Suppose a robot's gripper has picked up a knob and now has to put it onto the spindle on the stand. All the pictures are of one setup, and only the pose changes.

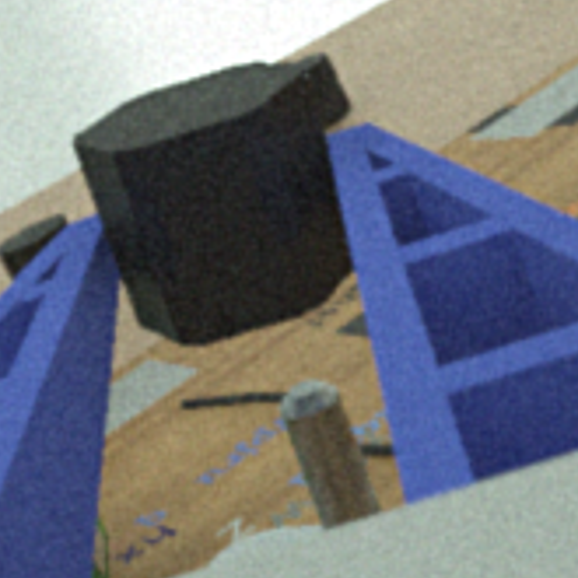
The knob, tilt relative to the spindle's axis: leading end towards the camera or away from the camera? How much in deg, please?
0 degrees
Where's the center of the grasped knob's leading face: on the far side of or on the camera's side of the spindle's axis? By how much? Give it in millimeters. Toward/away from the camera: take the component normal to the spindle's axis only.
Far side, 3.6 mm
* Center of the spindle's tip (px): x=304, y=388
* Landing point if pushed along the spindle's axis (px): x=284, y=380
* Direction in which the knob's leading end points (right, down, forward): [0.31, 0.91, 0.28]

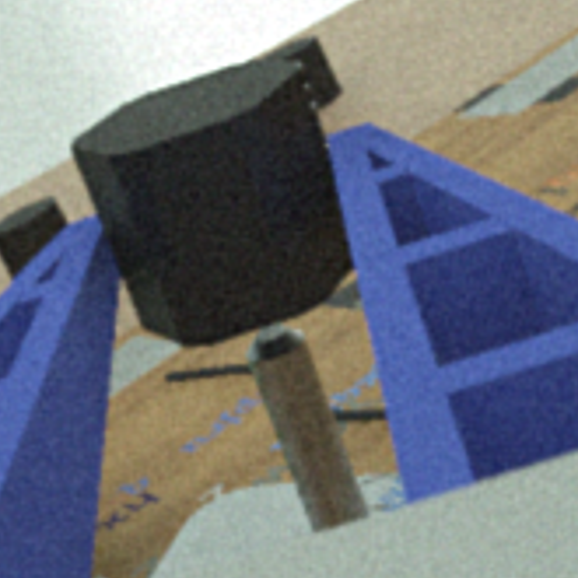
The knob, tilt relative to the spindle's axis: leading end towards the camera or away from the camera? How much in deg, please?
0 degrees
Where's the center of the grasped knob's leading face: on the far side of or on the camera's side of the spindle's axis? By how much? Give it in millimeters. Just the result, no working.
0.0 mm
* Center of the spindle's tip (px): x=270, y=332
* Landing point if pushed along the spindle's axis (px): x=270, y=332
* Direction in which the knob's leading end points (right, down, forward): [0.33, 0.90, 0.28]

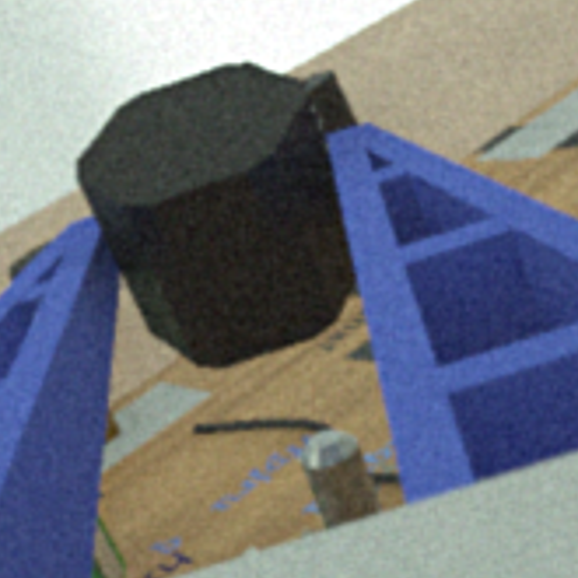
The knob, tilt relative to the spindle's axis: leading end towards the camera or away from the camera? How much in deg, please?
Away, 14 degrees
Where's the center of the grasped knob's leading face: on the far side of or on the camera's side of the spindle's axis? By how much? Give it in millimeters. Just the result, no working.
Far side, 3.7 mm
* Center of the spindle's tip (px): x=324, y=438
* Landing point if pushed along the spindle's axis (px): x=308, y=427
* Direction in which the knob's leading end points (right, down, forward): [0.33, 0.80, 0.51]

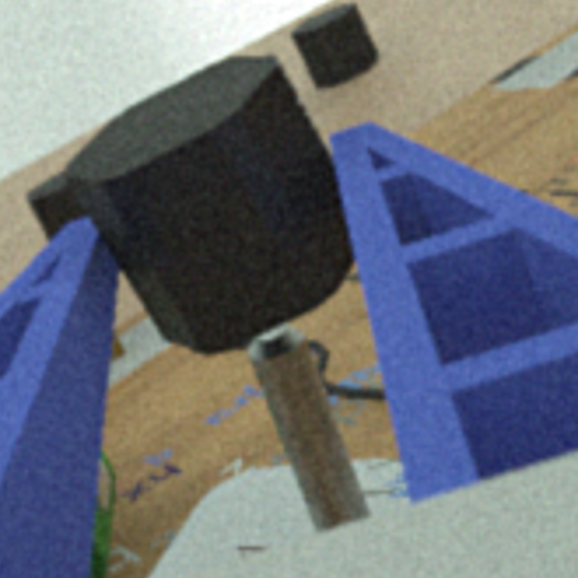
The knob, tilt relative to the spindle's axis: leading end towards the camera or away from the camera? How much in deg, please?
Away, 1 degree
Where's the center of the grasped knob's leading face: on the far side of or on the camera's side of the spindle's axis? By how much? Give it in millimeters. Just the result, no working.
Camera's side, 4.1 mm
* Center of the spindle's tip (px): x=271, y=332
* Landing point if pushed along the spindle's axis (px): x=289, y=341
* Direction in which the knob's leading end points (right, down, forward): [0.47, 0.83, 0.31]

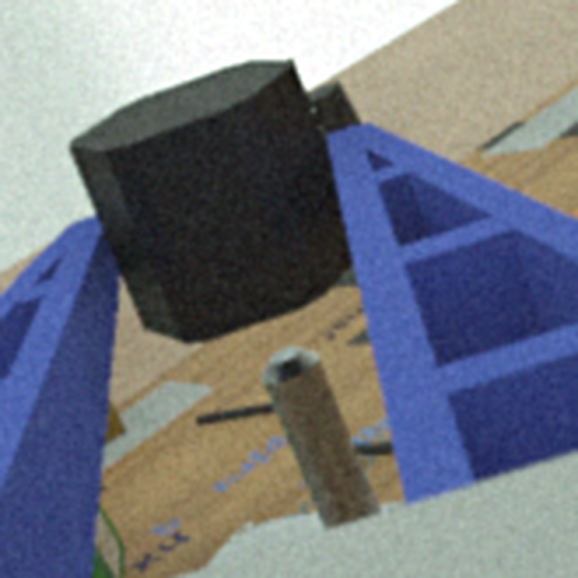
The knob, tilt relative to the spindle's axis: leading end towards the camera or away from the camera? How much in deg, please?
0 degrees
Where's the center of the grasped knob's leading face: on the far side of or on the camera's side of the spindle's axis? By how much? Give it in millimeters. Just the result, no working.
Camera's side, 1.7 mm
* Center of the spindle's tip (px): x=284, y=354
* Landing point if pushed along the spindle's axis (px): x=285, y=360
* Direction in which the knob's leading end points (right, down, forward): [0.36, 0.90, 0.24]

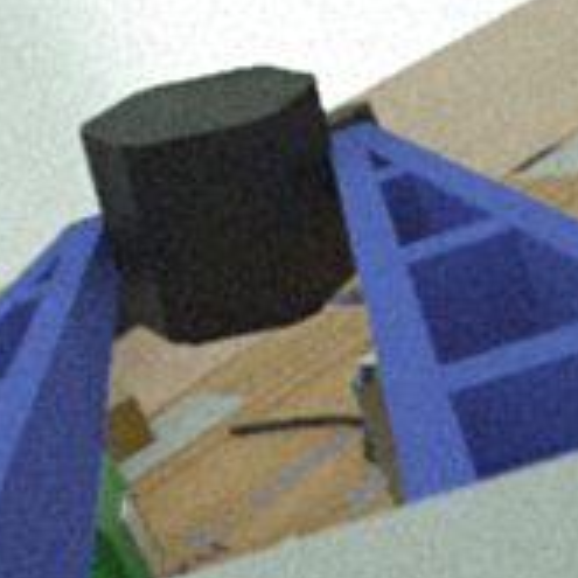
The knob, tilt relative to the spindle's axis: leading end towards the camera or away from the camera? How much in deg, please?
Away, 5 degrees
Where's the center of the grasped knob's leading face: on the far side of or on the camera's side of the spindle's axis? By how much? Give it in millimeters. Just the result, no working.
Far side, 1.5 mm
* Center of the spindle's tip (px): x=373, y=357
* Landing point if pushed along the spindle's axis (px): x=278, y=385
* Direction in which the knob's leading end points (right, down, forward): [0.22, 0.93, 0.31]

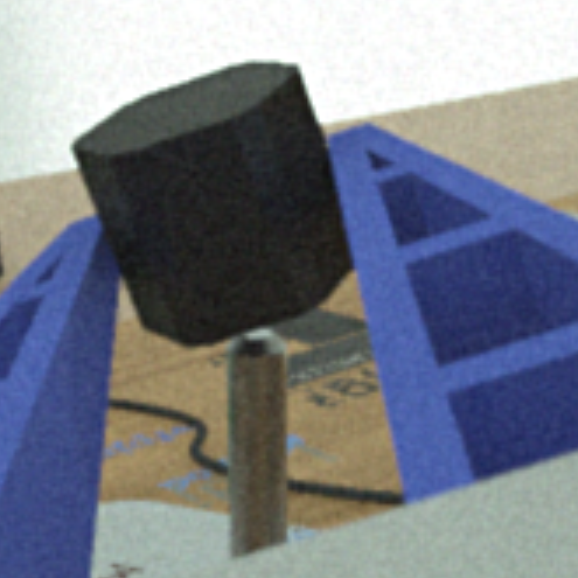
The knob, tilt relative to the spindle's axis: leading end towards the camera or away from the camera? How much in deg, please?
Away, 5 degrees
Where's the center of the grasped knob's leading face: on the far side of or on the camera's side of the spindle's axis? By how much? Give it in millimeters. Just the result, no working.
Camera's side, 4.5 mm
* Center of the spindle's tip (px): x=256, y=332
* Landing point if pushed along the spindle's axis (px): x=254, y=346
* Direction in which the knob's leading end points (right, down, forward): [0.33, 0.90, 0.28]

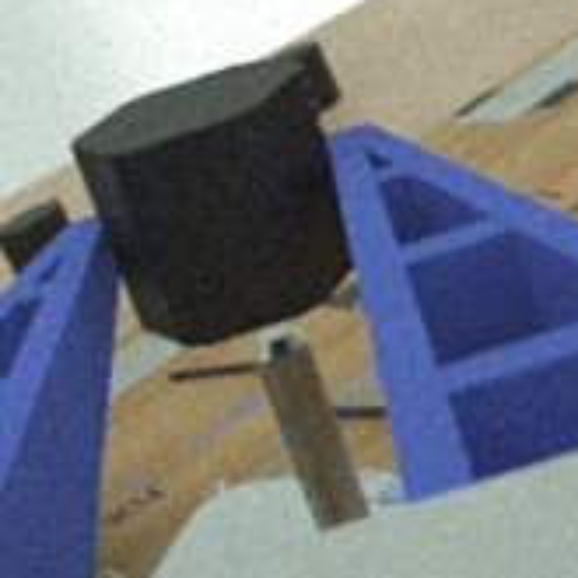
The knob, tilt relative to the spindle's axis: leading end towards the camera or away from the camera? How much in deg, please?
0 degrees
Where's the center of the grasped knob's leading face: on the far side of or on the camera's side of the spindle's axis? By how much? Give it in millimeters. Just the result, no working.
Camera's side, 7.8 mm
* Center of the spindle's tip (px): x=274, y=333
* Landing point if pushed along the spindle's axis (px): x=280, y=361
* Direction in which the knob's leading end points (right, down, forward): [0.33, 0.90, 0.28]
